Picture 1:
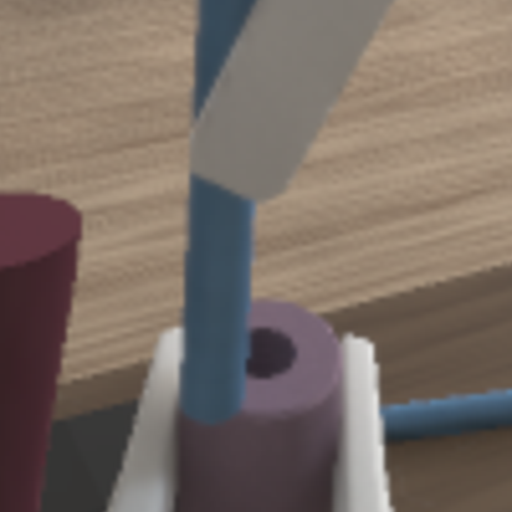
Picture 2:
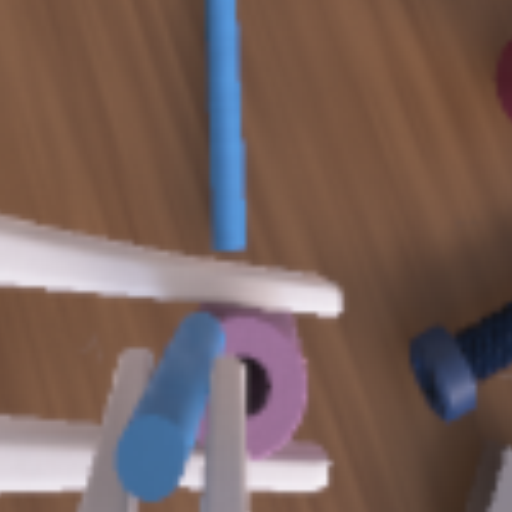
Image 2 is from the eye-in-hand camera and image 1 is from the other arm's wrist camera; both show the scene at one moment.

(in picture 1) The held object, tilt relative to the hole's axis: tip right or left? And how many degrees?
0 deg
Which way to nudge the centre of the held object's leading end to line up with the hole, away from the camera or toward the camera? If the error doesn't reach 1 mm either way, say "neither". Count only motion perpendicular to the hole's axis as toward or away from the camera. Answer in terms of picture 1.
Away
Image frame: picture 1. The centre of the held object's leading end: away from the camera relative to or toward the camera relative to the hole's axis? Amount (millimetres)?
Toward, 5 mm
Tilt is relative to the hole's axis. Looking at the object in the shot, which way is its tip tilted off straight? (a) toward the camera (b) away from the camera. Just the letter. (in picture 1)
b
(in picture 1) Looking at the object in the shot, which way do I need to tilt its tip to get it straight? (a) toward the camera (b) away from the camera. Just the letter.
a
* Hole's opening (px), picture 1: (263, 352)
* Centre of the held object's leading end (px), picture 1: (211, 395)
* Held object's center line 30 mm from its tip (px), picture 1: (229, 55)
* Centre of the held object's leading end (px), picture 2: (199, 340)
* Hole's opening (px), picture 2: (243, 386)
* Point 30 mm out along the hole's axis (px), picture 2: (245, 453)
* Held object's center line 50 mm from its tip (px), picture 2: (154, 449)
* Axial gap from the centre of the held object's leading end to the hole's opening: 0 mm
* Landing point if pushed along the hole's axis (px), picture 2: (199, 339)
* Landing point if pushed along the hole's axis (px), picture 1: (211, 398)
